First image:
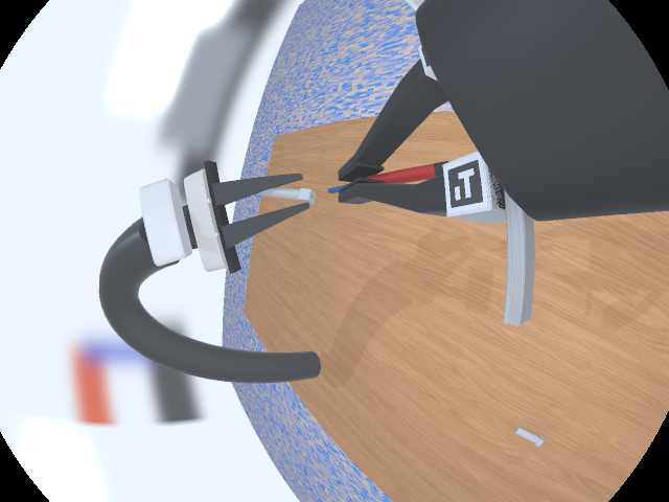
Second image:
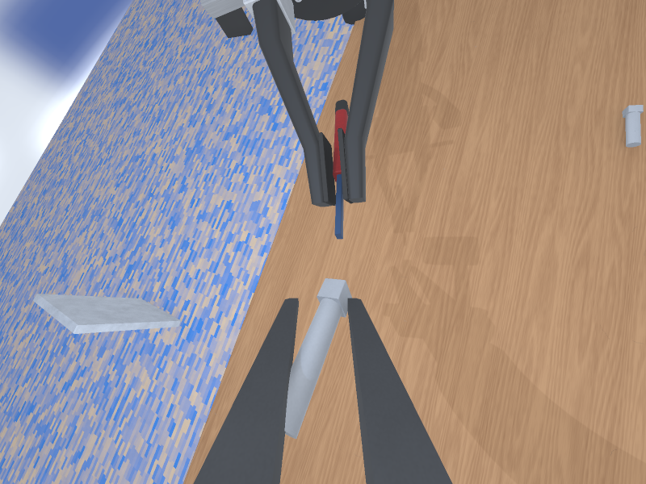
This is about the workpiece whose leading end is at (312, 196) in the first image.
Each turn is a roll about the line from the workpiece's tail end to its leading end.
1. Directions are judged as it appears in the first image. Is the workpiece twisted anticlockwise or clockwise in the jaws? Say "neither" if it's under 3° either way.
Clockwise
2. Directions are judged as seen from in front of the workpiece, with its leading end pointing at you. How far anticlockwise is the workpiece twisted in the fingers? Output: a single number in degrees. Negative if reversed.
-19
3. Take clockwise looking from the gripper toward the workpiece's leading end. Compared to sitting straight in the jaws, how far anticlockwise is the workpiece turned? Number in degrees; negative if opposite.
19
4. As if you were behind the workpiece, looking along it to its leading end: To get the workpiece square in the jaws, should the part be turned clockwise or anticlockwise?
Clockwise
